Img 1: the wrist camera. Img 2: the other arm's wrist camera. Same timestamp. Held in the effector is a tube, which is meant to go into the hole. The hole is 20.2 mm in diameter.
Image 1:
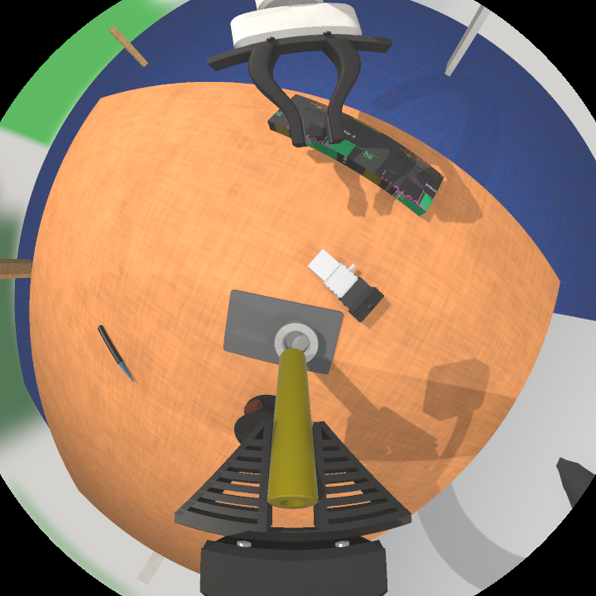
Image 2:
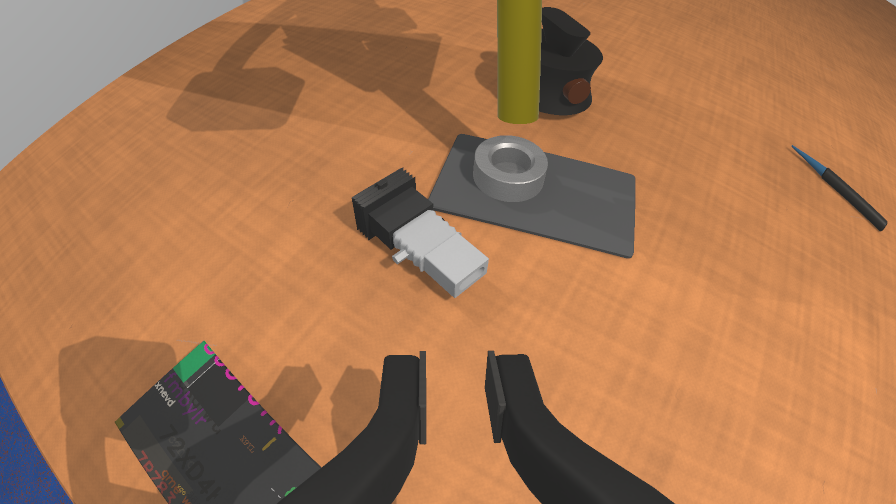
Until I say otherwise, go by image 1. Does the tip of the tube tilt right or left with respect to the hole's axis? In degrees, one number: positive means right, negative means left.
-9
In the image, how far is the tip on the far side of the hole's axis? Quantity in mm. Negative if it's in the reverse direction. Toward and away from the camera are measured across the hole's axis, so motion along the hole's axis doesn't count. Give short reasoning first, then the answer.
Image 1: tip at (292, 359), hole at (296, 344)
Image 2: tip at (518, 116), hole at (511, 157)
Let g be the gap along the axis, d the offset away from image 1's camera, and s the offset to the right in image 1
s ≈ 0.9 mm
In image 1 it looks 11.2 mm out along the axis: 0.3 g + 0.95 d - 0.01 s = 11.2
In image 2 it looks 20.1 mm out along the axis: 0.77 g + 0.63 d + 0.11 s = 20.1
Solving: g = 22.0 mm, d = 4.8 mm
Final answer: +4.8
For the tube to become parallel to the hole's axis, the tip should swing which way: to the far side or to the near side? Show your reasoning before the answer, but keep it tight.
Tip at (292, 359)
50 mm back along its center line: (292, 409)
If it were straight, that would be at (282, 392)
The difference has a component of 15.2 px to the far side
At about 1.53 px/mm, that's 15.2 / 1.53 = 9.9 mm
Its back end leans asin(9.9 / 50) = 11° that way, so its tip points to the near side
Final answer: far side
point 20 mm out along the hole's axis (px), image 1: (293, 352)
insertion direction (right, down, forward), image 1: [0.08, -0.08, 0.99]
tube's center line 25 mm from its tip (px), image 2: (519, 66)
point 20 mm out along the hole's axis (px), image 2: (516, 125)
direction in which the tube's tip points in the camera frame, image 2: [0.05, 0.78, 0.62]
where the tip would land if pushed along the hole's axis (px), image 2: (512, 151)
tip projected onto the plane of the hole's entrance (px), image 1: (295, 350)
